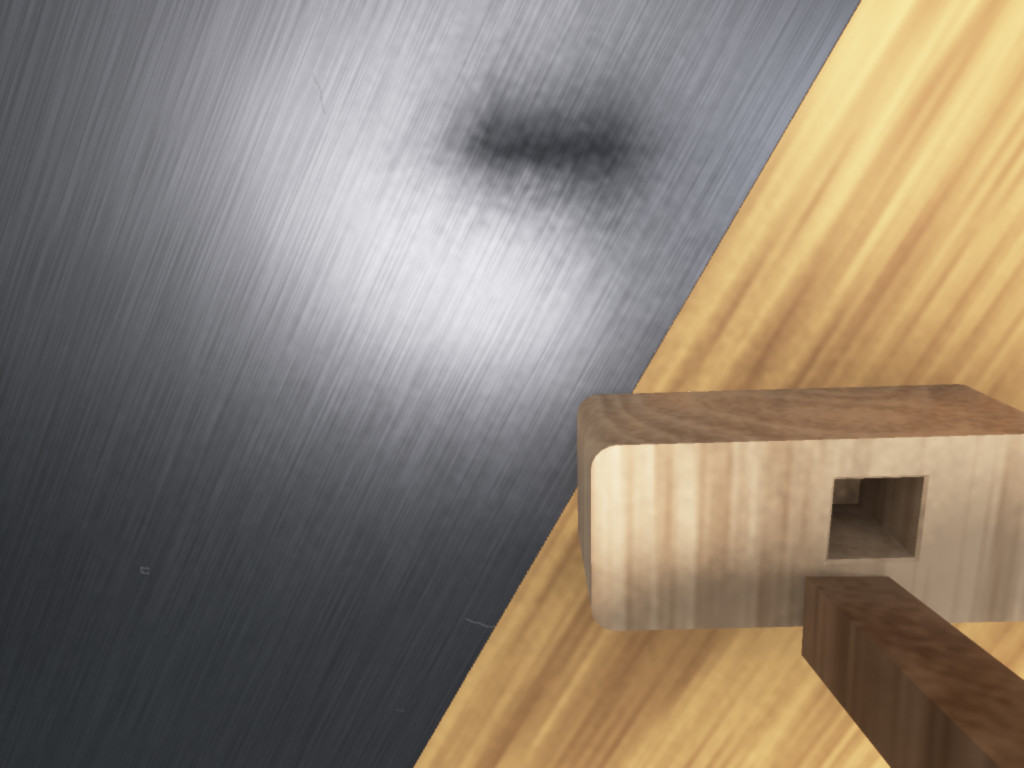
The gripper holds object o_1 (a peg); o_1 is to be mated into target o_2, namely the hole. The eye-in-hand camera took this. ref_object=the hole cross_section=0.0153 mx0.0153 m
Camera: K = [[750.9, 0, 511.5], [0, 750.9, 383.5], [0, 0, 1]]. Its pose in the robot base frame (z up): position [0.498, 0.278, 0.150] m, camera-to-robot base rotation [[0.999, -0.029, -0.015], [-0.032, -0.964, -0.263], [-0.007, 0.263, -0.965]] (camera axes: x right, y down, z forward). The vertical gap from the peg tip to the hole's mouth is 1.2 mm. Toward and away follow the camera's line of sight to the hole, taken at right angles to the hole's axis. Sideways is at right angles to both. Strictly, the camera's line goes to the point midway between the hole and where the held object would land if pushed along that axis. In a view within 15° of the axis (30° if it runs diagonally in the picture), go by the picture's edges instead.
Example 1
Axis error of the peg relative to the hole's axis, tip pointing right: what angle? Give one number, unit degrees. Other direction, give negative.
-6
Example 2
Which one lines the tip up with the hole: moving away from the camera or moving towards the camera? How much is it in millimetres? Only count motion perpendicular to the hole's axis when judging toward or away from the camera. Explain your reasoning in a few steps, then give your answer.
Tip at [844, 615], hole at [876, 520]
Gap along the axis ≈ 1.2 mm
Pushed straight in, it lands at [841, 612]
Its miss has a component of 53.5 px away from the camera
Scale that way ≈ 5.05 px/mm
Offset = 53.5 / 5.05 = 10.6 mm
Answer: 10.6 mm towards
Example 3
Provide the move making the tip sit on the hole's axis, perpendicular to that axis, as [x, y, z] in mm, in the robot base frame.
[4.5, 17.8, 0.0]
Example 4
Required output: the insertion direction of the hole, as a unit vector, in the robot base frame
[0.00, 0.00, -1.00]
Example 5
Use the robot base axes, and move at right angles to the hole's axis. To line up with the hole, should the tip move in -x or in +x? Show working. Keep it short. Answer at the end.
Move right ≈ 15.0 mm, along [0.76, 0.65, 0.00]
Move away from the camera ≈ -10.6 mm, along [0.65, -0.76, 0.00]
x: 15.0 × 0.76 + -10.6 × 0.65 = 4.5 mm
Answer: +x
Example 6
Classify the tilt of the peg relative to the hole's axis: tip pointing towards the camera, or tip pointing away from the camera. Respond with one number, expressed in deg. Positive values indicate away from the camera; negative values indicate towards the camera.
6
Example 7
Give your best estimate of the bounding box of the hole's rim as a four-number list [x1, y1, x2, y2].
[828, 477, 926, 561]
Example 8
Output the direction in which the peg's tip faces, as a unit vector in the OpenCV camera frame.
[0.00, -0.13, 0.99]
